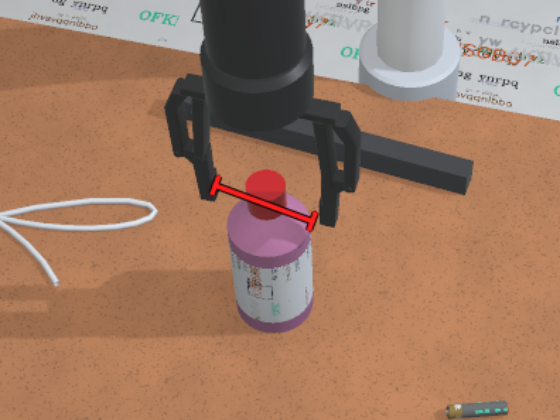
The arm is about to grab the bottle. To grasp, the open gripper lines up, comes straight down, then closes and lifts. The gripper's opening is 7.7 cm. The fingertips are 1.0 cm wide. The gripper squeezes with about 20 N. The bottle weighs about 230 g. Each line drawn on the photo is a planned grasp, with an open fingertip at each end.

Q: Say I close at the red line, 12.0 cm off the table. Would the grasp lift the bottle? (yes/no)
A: yes
